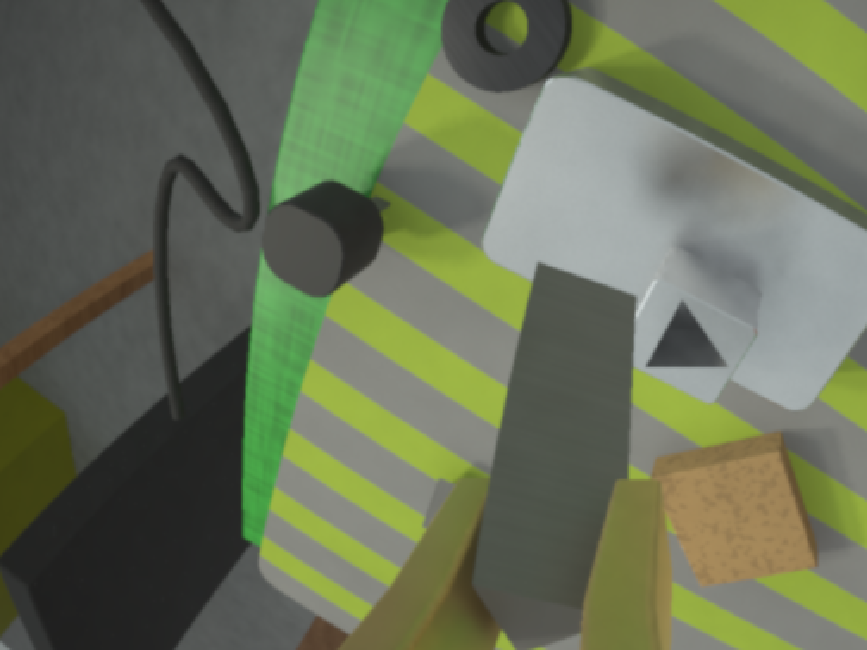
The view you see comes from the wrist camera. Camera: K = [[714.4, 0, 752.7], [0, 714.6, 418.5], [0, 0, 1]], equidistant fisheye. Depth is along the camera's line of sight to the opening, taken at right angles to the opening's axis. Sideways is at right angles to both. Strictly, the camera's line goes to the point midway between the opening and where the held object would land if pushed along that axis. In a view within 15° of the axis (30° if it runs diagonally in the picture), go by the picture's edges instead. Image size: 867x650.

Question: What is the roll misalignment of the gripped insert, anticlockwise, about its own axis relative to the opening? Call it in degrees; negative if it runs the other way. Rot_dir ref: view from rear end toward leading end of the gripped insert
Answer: +30
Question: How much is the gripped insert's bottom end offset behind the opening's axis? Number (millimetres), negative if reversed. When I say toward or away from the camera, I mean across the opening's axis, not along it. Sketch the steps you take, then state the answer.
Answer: Leading end at (577, 301), opening at (685, 344)
Gap along the axis ≈ 30.5 mm
Pushed straight in, it lands at (610, 253)
Its miss has a component of 51.7 px toward the viewer
Scale that way ≈ 3.58 px/mm
Offset = 51.7 / 3.58 = 14.4 mm
Answer: -14.4
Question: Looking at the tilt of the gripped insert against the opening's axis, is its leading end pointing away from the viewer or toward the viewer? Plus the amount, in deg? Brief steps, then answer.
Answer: Leading end at (577, 301)
50 mm back along its center line: (551, 492)
If it were straight, that would be at (492, 431)
The difference has a component of 39.7 px away from the viewer
At about 4.82 px/mm, that's 39.7 / 4.82 = 8.2 mm
Its rear end leans asin(8.2 / 50) = 9° that way, so its leading end points toward the viewer
Answer: Toward, 9 degrees
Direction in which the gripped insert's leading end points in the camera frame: [-0.09, -0.73, 0.68]
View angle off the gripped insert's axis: 38 degrees
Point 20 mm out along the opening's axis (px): (673, 382)
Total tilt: 17 degrees
